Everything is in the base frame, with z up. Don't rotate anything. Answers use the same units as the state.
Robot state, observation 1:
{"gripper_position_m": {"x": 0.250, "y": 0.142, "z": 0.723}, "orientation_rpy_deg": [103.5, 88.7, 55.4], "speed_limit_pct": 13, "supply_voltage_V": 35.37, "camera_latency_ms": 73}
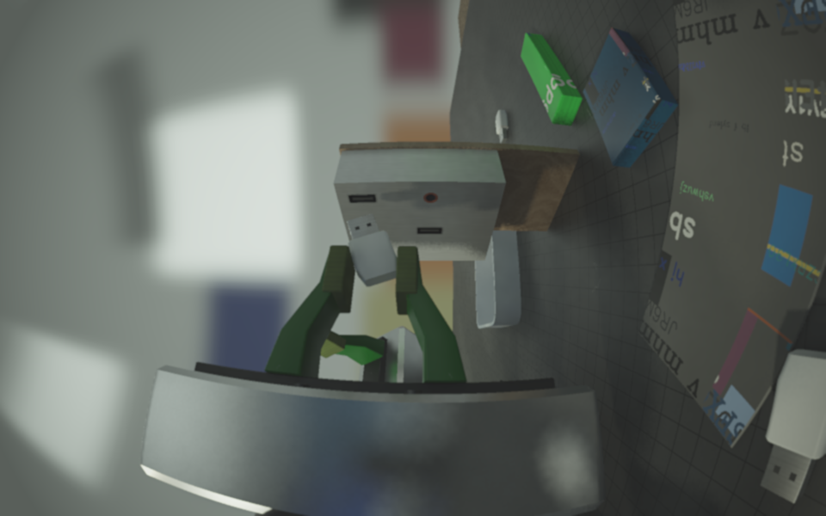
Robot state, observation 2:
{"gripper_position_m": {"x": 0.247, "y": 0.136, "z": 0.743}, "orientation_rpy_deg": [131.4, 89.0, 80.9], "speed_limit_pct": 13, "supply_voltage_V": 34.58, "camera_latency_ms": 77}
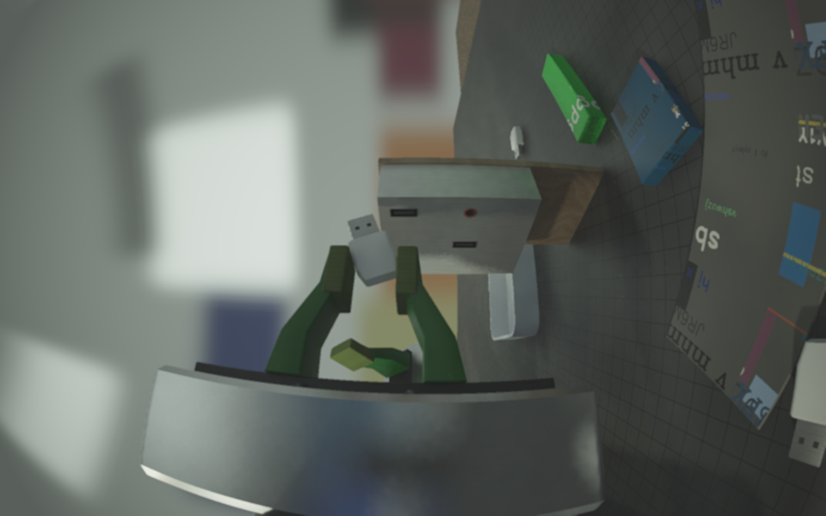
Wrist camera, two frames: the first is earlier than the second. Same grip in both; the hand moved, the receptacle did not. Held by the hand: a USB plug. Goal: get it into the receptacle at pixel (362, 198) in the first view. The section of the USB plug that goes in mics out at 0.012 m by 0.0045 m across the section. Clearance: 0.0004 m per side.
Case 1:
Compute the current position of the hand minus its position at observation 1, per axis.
{"x": -0.003, "y": -0.006, "z": 0.020}
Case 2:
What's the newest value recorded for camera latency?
77 ms
